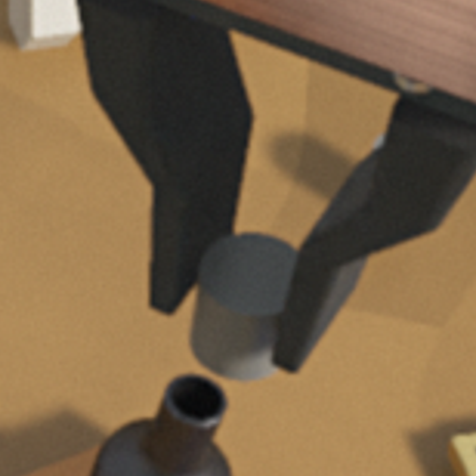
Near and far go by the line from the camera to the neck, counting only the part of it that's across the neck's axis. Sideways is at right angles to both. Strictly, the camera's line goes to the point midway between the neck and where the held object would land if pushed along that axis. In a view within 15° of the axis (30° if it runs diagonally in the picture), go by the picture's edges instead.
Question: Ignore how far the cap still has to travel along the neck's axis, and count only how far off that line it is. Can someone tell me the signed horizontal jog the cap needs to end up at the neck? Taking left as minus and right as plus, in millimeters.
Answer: -3 mm
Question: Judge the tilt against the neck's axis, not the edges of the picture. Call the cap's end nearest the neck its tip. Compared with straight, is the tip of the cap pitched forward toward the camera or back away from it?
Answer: The tip is pitched back away from the camera.
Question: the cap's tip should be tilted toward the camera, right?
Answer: yes
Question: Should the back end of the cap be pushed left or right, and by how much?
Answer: Right, 7°
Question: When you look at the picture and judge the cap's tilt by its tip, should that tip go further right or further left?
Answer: The tip should go further left.
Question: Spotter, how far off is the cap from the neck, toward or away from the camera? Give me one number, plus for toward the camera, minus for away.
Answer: -2 mm
